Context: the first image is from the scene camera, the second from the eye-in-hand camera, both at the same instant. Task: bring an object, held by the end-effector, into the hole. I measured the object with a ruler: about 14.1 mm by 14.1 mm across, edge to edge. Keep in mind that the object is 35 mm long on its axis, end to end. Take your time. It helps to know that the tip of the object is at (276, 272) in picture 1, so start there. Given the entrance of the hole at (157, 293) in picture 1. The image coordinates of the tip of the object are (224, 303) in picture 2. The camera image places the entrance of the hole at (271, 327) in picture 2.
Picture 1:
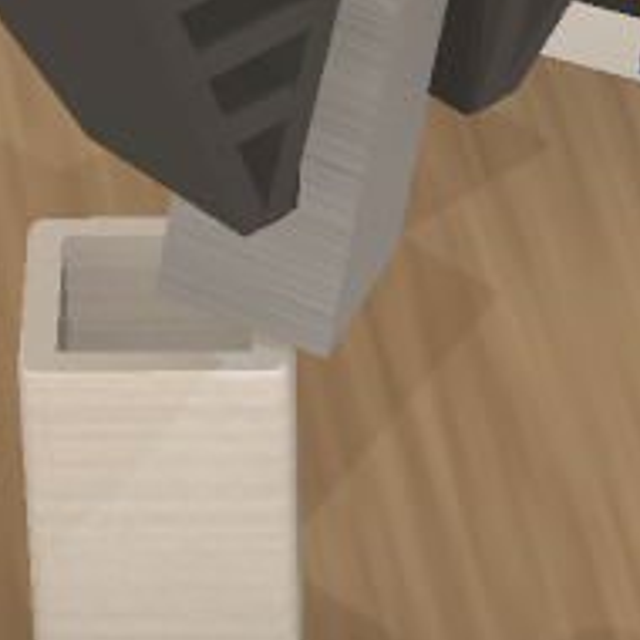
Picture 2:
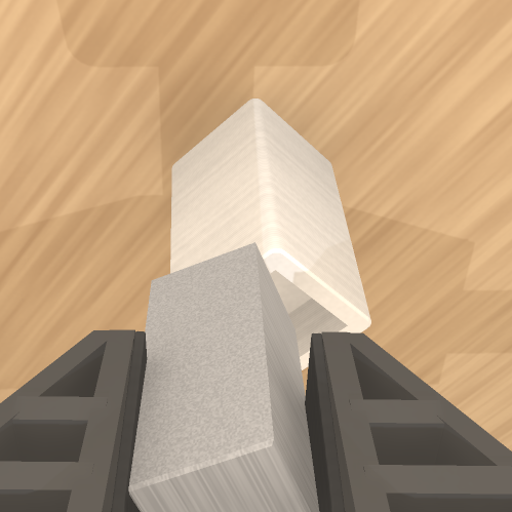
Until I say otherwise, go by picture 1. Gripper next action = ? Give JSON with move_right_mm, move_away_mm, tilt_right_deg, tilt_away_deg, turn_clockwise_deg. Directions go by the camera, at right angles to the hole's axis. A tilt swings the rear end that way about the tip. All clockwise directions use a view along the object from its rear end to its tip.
{"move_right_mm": -9.1, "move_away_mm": 0.3, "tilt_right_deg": -9, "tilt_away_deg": 7, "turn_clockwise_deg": -22}
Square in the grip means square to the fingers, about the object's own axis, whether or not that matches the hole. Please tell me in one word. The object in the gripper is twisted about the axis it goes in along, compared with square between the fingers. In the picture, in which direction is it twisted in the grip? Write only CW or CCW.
CCW
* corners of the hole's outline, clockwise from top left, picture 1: (63, 236), (255, 235), (252, 351), (55, 352)
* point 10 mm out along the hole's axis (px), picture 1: (152, 185)
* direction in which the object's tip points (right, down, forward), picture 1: [-0.16, 0.67, 0.72]
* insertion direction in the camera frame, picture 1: [0.01, 0.76, 0.65]
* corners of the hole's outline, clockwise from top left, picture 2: (193, 328), (275, 269), (347, 325), (267, 378)
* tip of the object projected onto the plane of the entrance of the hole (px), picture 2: (224, 294)
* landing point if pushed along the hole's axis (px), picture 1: (276, 291)
